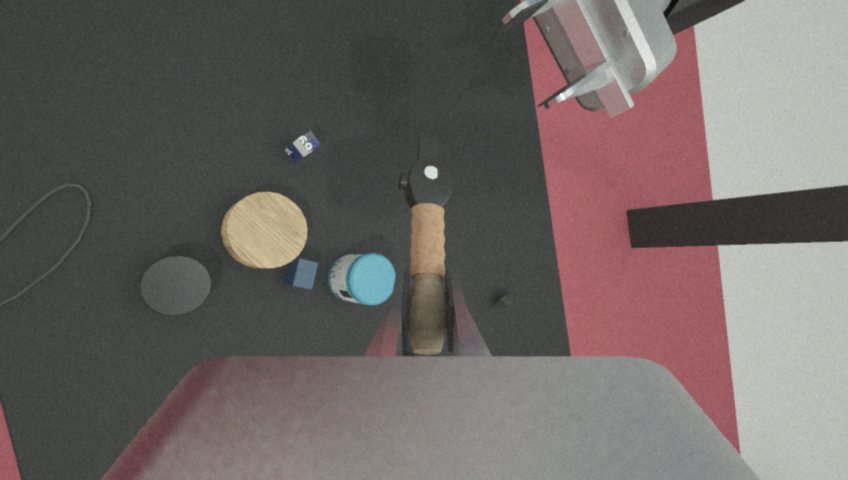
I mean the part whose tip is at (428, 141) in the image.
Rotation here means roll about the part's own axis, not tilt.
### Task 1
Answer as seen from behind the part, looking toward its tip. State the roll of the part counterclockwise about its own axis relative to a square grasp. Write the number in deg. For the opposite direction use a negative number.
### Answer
-14
